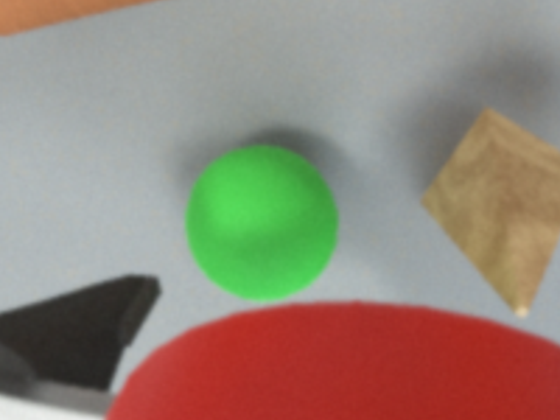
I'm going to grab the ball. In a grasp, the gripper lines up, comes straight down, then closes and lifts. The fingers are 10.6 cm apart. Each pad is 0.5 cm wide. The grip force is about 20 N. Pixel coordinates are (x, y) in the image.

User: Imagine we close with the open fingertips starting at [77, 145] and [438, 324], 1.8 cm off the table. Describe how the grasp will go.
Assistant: It's held firmly, and lifts cleanly.
